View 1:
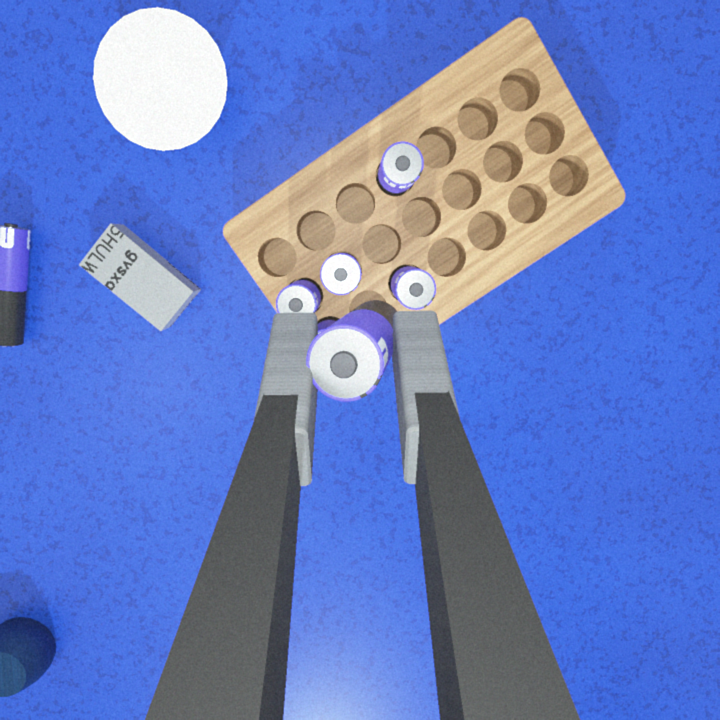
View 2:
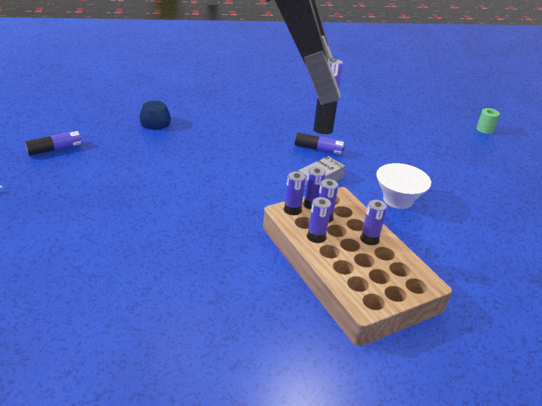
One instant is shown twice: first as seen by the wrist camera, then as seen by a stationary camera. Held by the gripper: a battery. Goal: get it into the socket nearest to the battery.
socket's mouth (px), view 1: x=368, y=309
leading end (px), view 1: x=375, y=326
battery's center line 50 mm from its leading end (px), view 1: x=344, y=364
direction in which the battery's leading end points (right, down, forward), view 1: [0.14, -0.19, 0.97]
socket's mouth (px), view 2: x=304, y=222
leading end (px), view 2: x=323, y=131
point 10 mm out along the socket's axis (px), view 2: x=305, y=212
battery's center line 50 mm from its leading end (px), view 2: x=332, y=61
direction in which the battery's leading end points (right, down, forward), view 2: [-0.09, 0.87, 0.48]
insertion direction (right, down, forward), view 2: [-0.07, 0.79, 0.60]
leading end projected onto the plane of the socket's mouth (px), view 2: x=309, y=223
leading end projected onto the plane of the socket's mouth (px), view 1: x=368, y=298

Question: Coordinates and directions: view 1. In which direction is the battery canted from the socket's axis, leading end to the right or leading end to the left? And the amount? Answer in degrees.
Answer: right, 9°

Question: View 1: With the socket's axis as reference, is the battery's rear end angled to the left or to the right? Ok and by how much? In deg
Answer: left, 9°

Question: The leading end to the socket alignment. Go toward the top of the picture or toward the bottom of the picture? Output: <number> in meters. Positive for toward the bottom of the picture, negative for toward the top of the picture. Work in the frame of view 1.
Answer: +0.0043

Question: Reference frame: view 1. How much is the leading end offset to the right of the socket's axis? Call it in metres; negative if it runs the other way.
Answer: -0.0001
